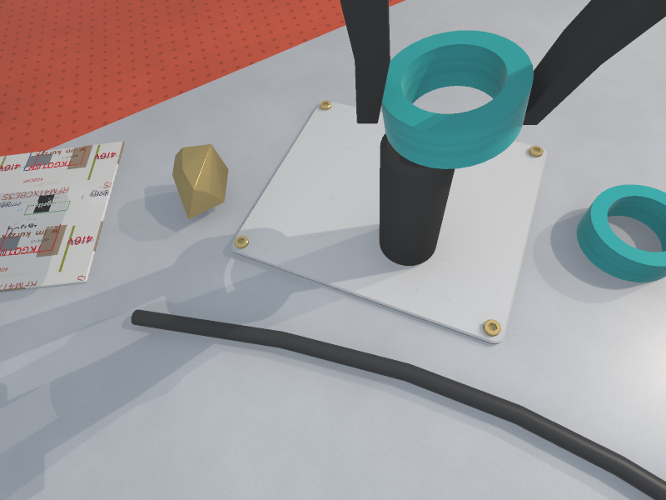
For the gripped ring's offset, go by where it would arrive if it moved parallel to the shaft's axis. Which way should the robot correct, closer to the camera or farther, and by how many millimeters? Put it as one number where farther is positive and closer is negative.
-2.1 mm

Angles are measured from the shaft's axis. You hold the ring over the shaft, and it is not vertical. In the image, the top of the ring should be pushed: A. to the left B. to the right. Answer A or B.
B

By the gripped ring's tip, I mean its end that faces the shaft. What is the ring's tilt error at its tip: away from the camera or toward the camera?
The tip is off by 2.5° away from the camera.

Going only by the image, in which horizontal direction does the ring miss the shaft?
Rightward

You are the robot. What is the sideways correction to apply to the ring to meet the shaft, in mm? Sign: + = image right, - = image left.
-8.4 mm
